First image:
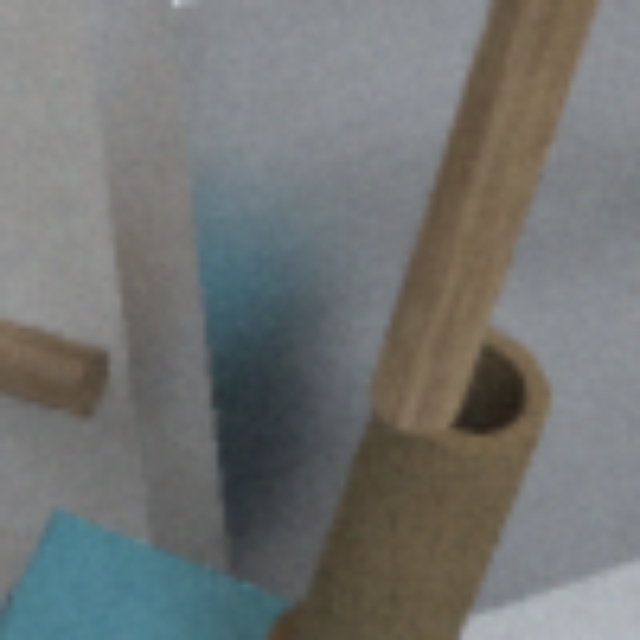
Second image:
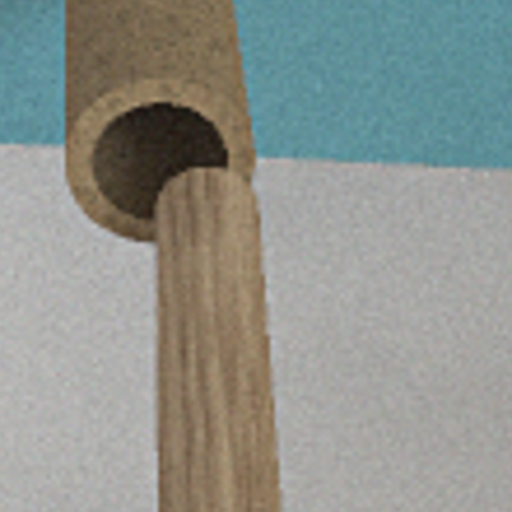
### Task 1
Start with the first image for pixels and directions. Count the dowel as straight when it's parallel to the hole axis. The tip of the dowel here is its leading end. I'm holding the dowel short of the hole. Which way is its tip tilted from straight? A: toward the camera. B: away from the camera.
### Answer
A

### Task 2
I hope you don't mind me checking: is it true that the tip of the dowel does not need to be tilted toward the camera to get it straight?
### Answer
Yes

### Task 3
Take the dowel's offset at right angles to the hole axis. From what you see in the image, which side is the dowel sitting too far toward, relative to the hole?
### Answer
The left

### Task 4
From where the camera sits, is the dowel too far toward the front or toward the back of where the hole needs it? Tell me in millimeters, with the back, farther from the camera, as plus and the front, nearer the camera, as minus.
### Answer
-3 mm
